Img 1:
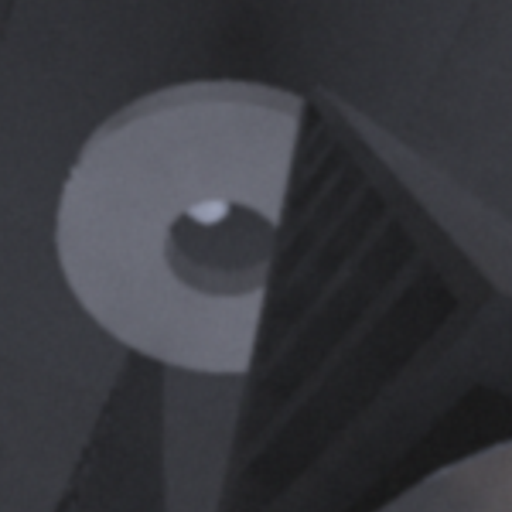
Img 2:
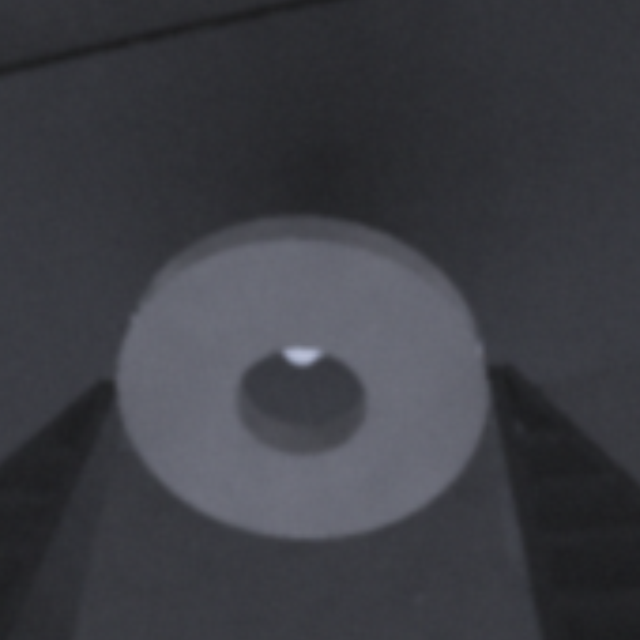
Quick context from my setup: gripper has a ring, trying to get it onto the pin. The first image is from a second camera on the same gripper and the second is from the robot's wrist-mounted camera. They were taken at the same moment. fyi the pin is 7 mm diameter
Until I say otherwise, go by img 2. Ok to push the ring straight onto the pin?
Yes. It's lined up and straight, so guide it straight on.
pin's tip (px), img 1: (206, 209)
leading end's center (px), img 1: (225, 225)
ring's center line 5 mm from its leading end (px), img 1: (224, 242)
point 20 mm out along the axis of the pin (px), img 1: (197, 284)
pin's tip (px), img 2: (301, 348)
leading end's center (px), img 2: (303, 375)
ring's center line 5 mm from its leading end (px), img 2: (301, 394)
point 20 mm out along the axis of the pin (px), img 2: (294, 430)
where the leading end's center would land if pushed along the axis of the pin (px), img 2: (304, 368)
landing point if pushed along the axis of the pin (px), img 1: (226, 219)
